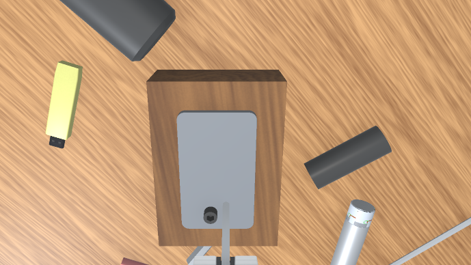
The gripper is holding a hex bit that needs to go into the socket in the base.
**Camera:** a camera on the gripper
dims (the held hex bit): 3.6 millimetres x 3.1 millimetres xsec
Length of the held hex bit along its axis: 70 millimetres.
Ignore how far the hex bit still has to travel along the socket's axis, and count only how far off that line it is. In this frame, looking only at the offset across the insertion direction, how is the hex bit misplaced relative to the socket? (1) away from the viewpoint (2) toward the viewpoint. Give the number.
2
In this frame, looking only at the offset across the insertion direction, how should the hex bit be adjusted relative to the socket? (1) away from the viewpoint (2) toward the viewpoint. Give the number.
1
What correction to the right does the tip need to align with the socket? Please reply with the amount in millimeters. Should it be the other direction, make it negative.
-7.4
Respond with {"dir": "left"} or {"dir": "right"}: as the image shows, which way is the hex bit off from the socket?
{"dir": "right"}
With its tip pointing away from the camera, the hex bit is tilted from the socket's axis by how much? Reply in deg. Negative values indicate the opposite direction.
0
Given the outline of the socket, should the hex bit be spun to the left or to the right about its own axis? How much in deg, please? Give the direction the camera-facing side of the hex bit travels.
Unclear from this view: somewhere between 30° left and 9° right. I'd look again from closer, or from another side.
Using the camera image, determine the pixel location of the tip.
(226, 204)
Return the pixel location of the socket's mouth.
(210, 218)
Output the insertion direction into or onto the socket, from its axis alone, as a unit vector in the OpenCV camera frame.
[0.00, -0.36, 0.93]
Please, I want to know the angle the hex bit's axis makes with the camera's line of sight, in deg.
31
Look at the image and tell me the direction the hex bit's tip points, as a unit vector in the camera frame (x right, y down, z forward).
[0.00, -0.36, 0.93]
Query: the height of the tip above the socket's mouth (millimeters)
7.5
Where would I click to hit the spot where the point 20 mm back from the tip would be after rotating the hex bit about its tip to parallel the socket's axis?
(226, 229)
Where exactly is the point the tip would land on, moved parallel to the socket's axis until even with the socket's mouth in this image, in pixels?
(226, 196)
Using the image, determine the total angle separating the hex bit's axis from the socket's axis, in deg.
0
